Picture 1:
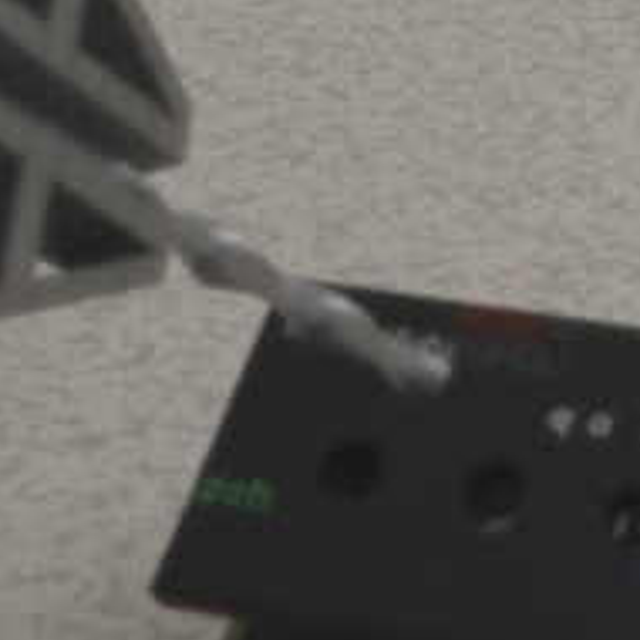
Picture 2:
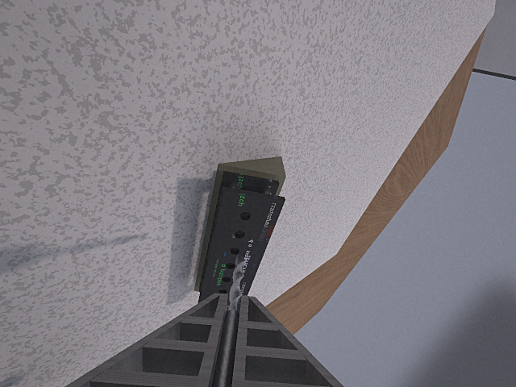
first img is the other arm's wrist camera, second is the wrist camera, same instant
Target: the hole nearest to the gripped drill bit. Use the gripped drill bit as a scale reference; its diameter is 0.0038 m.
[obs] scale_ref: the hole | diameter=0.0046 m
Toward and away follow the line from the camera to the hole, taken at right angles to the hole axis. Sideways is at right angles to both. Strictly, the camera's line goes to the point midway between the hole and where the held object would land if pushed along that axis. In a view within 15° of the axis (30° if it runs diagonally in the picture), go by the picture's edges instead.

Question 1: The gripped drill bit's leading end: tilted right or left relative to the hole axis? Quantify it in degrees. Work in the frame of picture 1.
right, 20.4°
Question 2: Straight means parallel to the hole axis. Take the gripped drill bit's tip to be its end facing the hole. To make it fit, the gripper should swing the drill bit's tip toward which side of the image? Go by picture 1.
Left
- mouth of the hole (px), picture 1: [491, 491]
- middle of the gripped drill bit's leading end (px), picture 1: [430, 385]
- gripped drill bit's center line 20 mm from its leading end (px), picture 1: [214, 254]
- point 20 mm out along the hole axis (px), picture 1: [391, 326]
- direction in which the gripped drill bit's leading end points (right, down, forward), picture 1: [0.50, 0.29, 0.82]
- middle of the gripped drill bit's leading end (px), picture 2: [240, 258]
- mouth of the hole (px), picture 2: [239, 234]
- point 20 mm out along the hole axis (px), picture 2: [241, 272]
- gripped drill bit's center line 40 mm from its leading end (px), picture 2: [227, 348]
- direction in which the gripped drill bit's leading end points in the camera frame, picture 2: [0.00, -0.23, 0.97]
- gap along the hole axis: 13.2 mm
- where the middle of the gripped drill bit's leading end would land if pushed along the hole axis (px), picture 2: [239, 235]
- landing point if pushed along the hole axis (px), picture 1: [494, 491]
